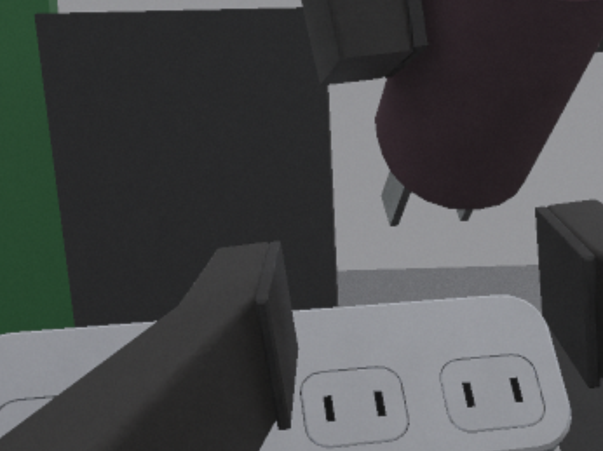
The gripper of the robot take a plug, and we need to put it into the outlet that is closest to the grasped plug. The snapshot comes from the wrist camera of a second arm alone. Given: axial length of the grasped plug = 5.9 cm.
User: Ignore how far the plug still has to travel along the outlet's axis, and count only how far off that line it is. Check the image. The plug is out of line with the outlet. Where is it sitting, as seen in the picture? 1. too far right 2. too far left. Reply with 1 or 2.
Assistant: 1

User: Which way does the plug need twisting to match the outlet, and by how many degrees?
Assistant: Clockwise, 4°

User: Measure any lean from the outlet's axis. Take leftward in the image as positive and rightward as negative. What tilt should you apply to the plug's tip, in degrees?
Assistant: -5°

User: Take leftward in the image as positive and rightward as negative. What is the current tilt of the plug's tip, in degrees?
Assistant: 5°

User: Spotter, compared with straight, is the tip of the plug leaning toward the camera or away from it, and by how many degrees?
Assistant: Toward the camera, 2°

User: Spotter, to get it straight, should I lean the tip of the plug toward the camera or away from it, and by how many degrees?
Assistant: Away from the camera, 2°
